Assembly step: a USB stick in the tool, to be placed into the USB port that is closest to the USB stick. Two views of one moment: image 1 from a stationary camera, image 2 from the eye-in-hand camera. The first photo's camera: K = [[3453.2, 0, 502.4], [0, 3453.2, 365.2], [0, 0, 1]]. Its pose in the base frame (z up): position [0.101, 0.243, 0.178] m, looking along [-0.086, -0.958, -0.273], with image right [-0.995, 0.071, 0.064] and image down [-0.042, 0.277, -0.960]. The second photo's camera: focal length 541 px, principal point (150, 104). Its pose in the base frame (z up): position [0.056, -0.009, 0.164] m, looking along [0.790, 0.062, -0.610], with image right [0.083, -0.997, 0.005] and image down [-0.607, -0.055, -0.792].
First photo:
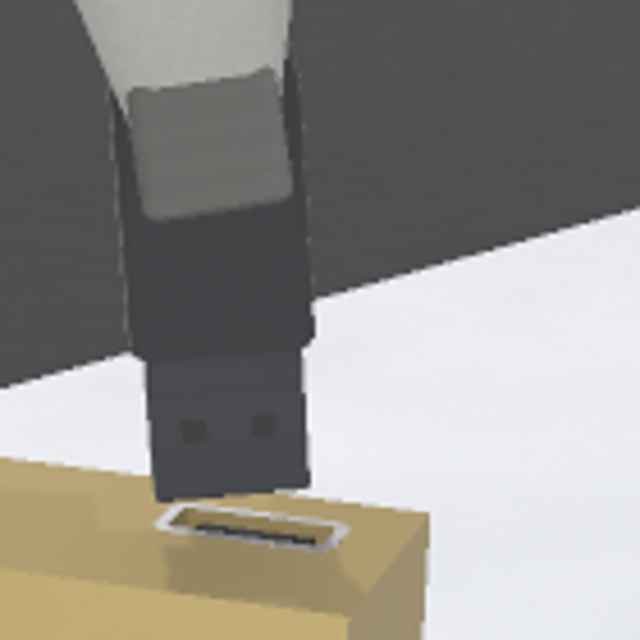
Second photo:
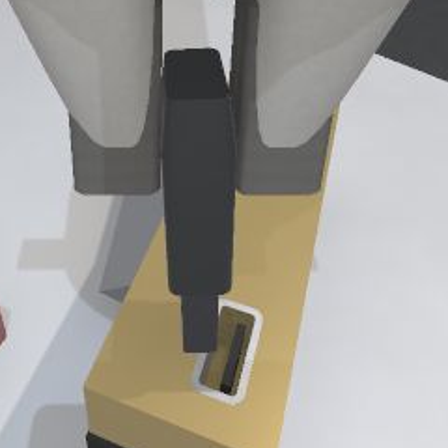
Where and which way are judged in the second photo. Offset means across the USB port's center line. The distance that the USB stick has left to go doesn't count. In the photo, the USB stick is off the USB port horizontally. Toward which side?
The left side
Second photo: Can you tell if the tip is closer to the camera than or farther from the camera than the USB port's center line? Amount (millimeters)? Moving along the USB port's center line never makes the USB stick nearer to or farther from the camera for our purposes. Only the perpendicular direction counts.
Farther, 1.2 mm
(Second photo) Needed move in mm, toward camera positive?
1.2 mm
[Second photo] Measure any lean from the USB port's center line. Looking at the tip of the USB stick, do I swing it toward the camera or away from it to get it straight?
Away
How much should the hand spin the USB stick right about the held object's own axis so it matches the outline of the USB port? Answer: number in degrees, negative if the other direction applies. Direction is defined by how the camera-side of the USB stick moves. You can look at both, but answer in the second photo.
-21
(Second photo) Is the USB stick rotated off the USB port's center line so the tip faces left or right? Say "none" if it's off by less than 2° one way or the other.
Right
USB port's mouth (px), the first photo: (252, 526)
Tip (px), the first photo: (231, 486)
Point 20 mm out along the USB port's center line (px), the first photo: (263, 282)
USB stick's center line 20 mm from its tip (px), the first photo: (214, 241)
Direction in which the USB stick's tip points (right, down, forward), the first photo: [0.04, 0.94, 0.34]
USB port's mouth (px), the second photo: (228, 348)
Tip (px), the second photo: (197, 314)
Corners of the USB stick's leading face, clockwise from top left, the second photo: (179, 281), (209, 280), (217, 353), (183, 354)
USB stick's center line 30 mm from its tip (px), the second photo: (195, 139)
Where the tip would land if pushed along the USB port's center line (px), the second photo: (195, 333)
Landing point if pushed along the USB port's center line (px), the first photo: (228, 545)
